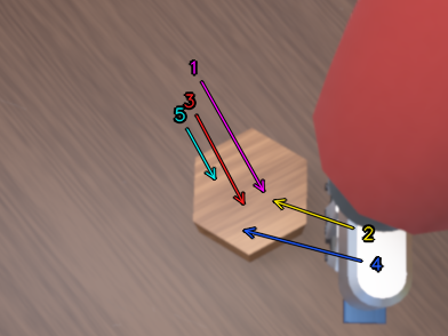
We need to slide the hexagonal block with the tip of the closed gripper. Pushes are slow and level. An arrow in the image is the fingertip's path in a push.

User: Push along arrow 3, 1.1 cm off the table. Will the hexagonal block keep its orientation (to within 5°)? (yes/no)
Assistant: no
